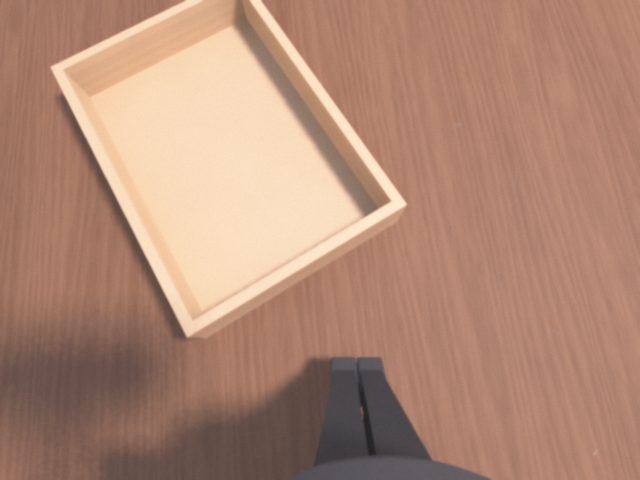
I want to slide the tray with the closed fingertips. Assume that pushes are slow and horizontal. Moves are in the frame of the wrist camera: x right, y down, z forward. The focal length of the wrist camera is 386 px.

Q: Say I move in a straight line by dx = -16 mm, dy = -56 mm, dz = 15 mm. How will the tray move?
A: It slides, and turns counterclockwise by about 5° (seen from above).
